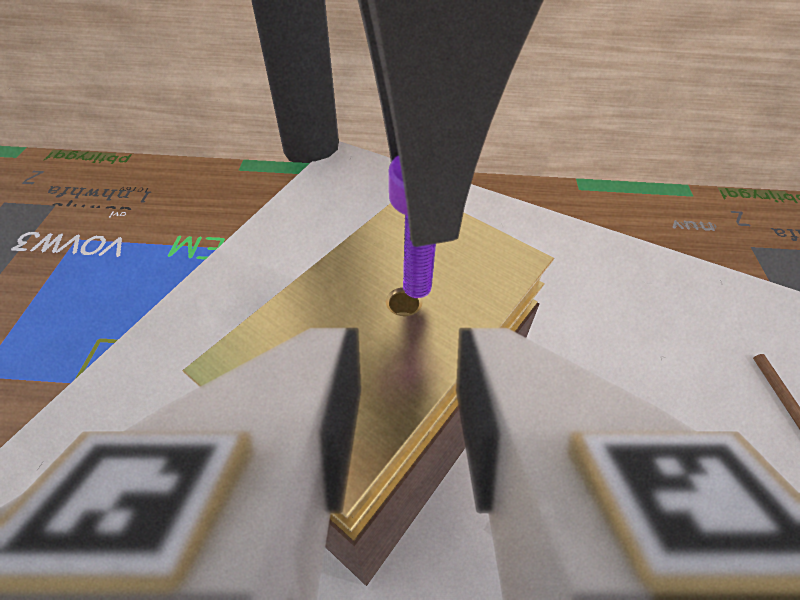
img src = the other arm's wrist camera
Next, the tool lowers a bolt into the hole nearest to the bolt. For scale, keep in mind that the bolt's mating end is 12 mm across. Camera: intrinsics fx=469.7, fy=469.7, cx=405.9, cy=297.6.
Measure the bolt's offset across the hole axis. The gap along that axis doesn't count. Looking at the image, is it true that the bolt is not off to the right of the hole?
No
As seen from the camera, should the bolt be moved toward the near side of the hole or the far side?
far
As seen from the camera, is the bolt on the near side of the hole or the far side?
near
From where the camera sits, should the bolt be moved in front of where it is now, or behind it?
behind
